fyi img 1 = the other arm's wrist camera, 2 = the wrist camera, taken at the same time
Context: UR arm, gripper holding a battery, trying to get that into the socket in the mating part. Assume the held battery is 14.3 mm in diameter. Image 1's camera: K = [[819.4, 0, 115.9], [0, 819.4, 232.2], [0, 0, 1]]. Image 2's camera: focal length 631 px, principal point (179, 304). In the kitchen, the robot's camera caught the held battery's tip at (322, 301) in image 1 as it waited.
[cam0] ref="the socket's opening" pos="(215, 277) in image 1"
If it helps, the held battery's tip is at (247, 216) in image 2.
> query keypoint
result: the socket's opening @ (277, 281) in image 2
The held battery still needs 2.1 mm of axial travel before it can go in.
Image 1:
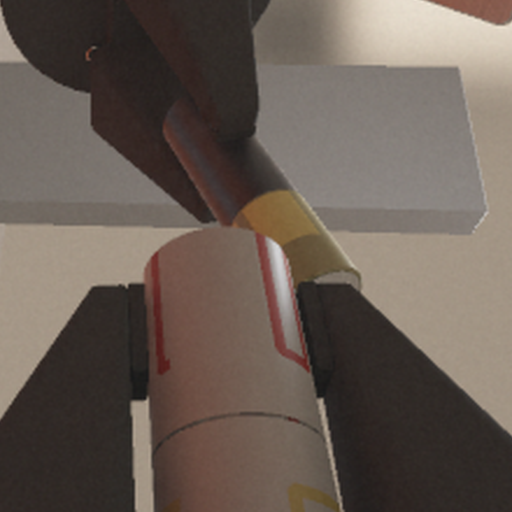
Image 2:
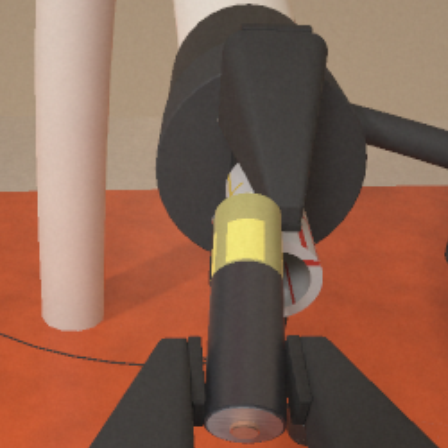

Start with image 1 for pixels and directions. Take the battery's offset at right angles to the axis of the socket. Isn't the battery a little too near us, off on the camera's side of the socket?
No

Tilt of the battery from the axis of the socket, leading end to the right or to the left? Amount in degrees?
18° right

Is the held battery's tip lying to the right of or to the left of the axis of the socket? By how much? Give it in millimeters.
15 mm right

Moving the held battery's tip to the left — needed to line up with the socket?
Yes
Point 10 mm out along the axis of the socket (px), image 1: (209, 227)
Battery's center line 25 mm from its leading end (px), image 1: (252, 199)
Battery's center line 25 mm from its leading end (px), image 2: (246, 308)
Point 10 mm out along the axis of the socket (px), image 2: (281, 305)
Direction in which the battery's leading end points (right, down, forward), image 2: [0.08, -0.79, 0.60]
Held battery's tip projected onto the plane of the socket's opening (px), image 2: (247, 211)
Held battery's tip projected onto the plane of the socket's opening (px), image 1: (325, 312)
